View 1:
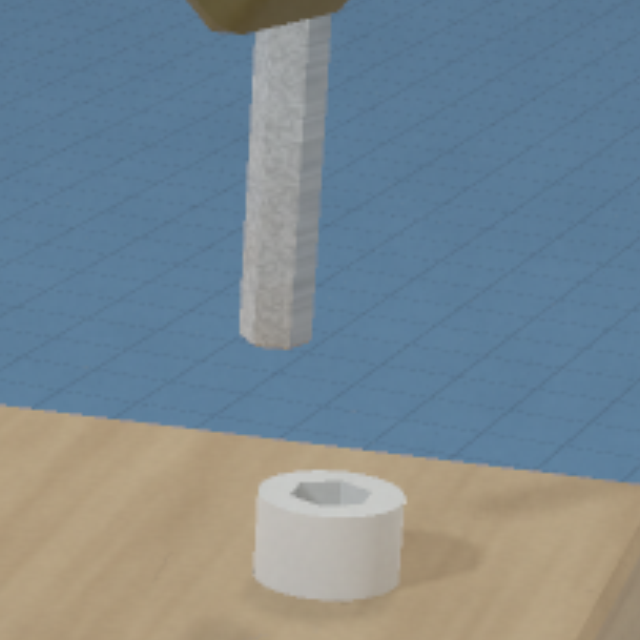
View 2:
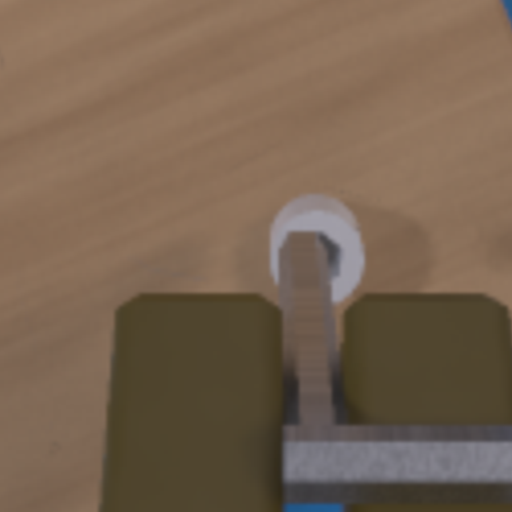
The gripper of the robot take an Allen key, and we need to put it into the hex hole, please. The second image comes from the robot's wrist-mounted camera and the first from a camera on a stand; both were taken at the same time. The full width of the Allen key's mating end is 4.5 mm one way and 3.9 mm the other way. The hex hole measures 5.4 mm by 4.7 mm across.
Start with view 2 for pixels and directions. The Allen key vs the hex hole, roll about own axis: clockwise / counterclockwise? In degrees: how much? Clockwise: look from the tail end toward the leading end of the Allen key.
clockwise, 22.5 degrees
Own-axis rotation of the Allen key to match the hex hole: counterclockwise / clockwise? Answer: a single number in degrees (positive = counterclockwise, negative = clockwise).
22.5
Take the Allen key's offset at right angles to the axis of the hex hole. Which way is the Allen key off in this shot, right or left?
It's off to the left.
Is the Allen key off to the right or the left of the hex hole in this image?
The left
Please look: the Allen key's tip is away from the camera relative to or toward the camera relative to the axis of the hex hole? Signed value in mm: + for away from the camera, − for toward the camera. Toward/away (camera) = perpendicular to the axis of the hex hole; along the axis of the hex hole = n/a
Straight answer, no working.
-3.9
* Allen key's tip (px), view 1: (275, 340)
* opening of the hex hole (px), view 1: (331, 493)
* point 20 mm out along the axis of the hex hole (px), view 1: (351, 179)
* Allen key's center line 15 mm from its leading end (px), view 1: (288, 100)
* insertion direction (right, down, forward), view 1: [-0.03, 0.92, 0.40]
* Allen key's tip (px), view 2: (302, 251)
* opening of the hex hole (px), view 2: (317, 259)
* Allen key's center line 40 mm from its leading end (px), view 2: (317, 447)
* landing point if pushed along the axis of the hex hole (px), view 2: (299, 219)
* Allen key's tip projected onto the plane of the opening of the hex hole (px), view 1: (266, 485)
